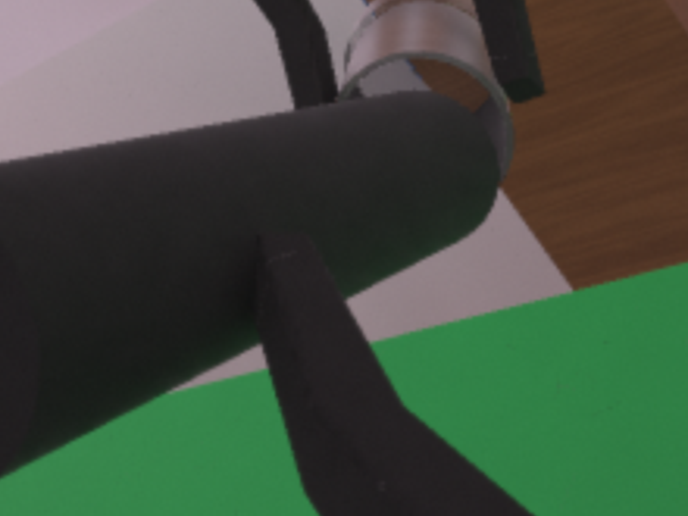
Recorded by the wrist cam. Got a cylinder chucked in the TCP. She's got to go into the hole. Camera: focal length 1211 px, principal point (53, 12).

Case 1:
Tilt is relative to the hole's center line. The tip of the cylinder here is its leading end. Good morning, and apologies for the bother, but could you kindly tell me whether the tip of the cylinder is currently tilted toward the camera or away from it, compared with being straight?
Away
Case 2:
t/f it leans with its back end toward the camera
true
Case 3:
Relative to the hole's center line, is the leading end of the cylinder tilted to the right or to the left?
Right
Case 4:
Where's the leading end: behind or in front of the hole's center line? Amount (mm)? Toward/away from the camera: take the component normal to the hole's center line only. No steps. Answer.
3.1 mm behind
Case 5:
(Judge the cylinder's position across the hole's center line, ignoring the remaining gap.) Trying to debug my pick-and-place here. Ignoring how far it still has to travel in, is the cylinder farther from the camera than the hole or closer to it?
Farther
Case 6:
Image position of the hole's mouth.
(419, 137)
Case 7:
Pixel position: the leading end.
(418, 168)
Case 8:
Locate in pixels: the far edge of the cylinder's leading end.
(410, 246)
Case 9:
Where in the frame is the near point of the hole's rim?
(424, 58)
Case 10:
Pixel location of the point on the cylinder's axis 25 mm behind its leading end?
(357, 189)
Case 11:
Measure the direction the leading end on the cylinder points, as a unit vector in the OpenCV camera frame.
[0.59, -0.01, 0.81]
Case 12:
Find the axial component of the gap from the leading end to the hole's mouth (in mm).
7.1
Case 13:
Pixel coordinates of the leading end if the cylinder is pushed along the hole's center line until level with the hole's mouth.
(419, 156)
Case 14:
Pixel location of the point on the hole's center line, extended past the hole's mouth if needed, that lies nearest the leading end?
(418, 149)
